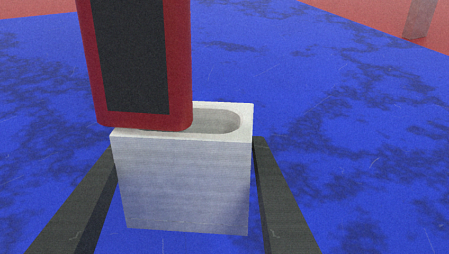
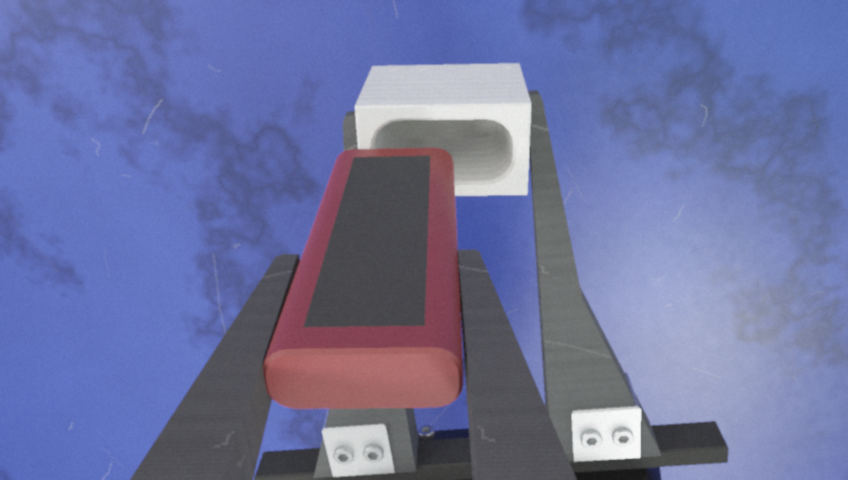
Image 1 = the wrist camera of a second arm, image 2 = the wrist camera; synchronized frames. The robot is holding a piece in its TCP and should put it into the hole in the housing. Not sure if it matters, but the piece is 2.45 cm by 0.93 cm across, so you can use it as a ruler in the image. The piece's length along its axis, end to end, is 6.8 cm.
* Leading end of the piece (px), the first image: x=145, y=120
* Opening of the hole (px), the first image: x=186, y=117
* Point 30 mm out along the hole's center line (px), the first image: x=179, y=1
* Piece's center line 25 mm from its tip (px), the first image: x=135, y=24
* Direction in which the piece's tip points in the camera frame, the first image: [-0.02, 0.85, 0.53]
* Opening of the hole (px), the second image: x=443, y=152
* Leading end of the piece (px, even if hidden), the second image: x=394, y=168
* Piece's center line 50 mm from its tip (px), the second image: x=374, y=299
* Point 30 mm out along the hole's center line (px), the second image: x=439, y=216
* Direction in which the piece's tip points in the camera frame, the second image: [0.02, -0.47, 0.88]
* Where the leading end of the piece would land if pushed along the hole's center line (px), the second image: x=394, y=167
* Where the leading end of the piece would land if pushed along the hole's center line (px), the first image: x=145, y=122
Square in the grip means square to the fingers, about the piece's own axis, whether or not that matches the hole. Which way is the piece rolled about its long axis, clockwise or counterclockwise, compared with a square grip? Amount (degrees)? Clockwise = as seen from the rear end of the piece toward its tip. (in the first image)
0°
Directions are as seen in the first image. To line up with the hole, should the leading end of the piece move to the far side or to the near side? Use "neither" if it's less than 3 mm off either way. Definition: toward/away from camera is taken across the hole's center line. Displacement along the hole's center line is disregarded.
neither
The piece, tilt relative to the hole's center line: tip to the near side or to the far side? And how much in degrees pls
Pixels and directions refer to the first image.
0°
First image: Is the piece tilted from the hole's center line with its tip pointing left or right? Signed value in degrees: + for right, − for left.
-1
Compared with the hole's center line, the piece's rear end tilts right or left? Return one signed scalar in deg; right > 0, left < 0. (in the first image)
1
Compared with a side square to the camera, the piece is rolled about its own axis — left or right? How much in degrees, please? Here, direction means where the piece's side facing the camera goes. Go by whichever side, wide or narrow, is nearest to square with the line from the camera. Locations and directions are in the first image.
Left, 18°
